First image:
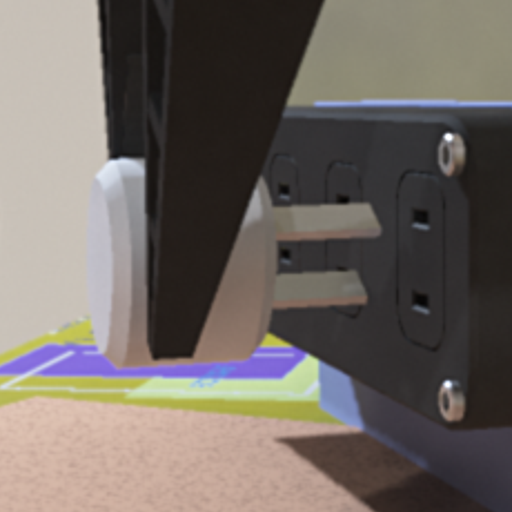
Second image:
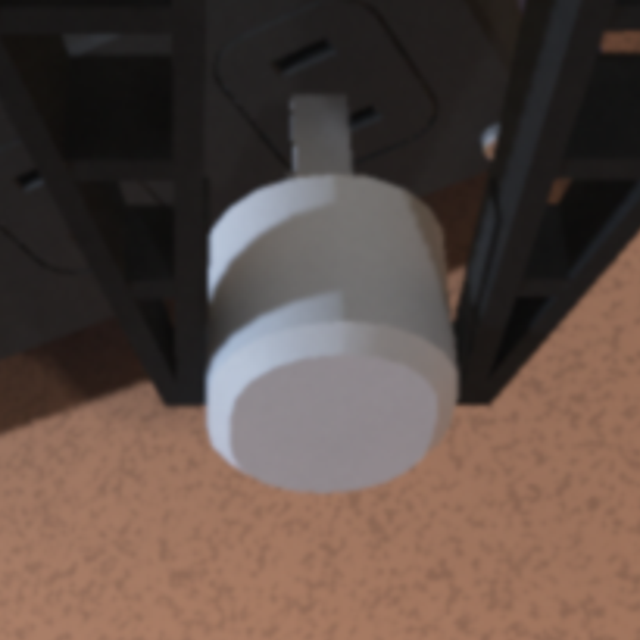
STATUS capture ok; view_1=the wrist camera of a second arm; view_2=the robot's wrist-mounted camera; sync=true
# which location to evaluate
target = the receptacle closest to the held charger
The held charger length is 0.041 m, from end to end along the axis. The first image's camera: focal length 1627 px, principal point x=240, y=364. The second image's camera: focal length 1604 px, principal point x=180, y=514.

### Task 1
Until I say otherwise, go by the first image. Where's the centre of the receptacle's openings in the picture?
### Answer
x=419, y=260
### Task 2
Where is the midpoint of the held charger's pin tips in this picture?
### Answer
x=369, y=253
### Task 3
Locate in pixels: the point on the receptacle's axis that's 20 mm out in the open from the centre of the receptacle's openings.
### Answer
x=293, y=266
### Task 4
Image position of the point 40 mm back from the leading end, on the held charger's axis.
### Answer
x=108, y=266
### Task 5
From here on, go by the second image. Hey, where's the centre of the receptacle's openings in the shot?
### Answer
x=327, y=91
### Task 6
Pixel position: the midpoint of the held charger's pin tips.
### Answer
x=314, y=136
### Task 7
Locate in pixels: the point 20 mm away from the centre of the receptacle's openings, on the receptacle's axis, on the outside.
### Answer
x=335, y=218
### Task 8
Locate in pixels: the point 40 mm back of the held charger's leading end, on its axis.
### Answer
x=331, y=416
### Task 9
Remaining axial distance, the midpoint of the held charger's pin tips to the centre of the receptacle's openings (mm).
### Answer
7.5 mm
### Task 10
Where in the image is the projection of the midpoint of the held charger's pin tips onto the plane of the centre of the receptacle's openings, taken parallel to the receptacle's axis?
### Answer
x=311, y=90
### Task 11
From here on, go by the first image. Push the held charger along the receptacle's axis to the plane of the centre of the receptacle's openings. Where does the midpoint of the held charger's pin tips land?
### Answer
x=416, y=251
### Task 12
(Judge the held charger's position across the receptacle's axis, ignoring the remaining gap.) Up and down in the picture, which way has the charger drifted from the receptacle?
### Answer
Up
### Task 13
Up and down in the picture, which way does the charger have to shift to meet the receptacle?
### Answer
Down
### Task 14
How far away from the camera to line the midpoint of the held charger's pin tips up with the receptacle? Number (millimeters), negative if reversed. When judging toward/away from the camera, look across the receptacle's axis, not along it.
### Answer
-1.4
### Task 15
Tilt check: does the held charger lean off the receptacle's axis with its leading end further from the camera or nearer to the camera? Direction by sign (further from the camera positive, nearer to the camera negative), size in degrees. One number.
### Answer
0.0
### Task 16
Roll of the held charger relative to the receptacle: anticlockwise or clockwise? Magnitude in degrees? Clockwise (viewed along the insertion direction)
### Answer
clockwise, 31.6°
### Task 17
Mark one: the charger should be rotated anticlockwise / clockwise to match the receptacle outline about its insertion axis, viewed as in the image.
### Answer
anticlockwise
